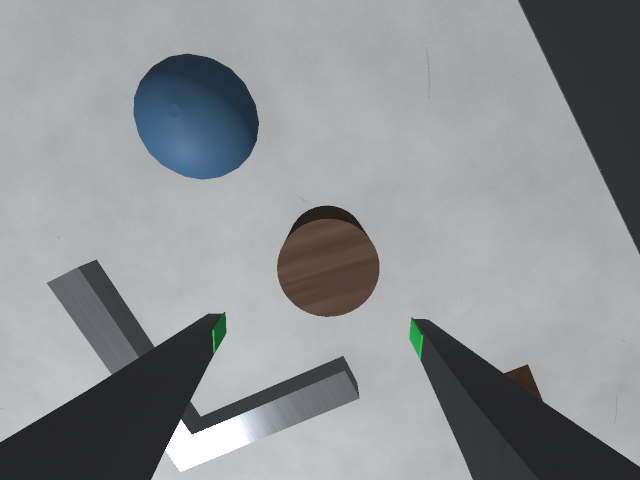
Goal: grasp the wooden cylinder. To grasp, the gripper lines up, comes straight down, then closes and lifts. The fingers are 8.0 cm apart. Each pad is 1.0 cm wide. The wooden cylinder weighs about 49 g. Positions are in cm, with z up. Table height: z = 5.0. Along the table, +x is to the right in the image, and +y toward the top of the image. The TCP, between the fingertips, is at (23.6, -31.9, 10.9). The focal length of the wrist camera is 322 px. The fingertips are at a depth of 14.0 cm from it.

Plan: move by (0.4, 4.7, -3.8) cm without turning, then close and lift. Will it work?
No

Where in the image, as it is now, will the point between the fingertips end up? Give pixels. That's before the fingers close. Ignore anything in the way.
(327, 206)
